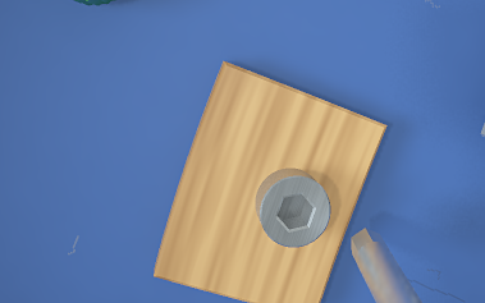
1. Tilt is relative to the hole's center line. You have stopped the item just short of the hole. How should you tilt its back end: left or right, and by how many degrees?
Right, 3°
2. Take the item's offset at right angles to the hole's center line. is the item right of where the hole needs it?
yes
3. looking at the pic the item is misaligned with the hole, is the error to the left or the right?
to the right
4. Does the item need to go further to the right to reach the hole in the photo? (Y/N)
N
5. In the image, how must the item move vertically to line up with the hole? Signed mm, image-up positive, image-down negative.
+11 mm
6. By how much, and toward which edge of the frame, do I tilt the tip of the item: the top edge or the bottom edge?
8° toward the bottom edge
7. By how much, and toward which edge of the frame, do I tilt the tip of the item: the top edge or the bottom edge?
8° toward the bottom edge
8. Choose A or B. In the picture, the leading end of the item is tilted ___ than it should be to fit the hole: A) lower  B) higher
B
